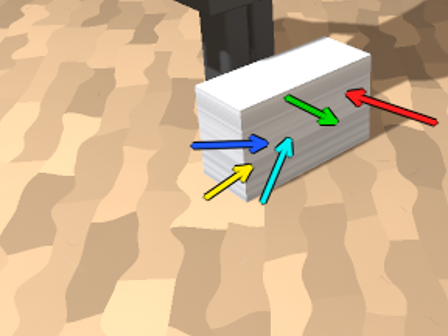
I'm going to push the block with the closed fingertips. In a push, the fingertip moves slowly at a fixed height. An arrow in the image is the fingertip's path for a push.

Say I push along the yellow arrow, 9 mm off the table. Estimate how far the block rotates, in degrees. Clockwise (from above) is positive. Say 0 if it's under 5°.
0
